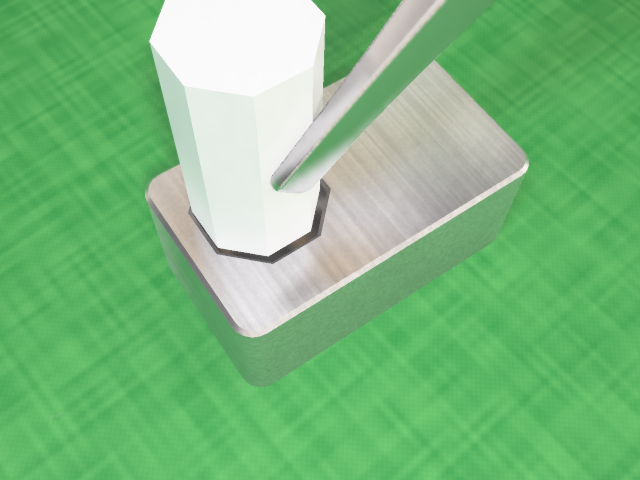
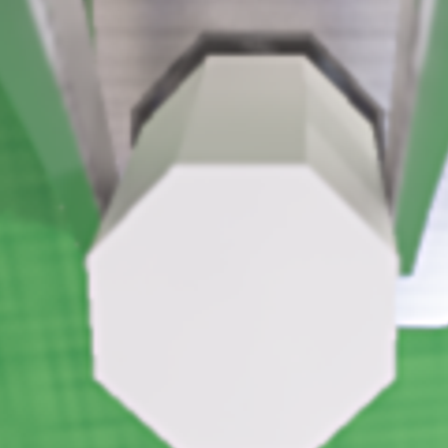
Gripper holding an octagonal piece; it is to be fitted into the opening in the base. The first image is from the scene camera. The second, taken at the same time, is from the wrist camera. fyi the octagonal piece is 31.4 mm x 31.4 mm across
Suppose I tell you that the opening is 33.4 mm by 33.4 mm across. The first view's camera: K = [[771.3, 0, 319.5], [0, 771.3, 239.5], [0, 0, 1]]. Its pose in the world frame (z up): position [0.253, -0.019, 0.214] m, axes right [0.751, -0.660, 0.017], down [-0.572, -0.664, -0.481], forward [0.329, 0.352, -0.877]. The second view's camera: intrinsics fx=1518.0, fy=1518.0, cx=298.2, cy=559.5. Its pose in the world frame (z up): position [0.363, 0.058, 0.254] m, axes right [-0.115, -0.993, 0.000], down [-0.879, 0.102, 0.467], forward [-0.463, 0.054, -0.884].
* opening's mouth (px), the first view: (260, 200)
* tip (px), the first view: (256, 200)
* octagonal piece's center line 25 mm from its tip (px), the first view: (250, 143)
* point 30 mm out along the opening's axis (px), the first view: (253, 132)
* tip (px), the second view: (257, 173)
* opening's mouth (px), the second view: (258, 163)
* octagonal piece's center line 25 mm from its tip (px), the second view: (253, 221)
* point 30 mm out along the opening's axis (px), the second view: (252, 221)
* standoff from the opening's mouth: 1.3 mm
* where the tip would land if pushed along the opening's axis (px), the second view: (258, 171)
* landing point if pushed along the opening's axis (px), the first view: (256, 202)
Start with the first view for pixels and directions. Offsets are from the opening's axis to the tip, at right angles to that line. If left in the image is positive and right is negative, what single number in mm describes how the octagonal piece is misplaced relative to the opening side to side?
+0.9 mm
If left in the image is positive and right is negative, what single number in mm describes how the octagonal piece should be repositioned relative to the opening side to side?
-0.9 mm
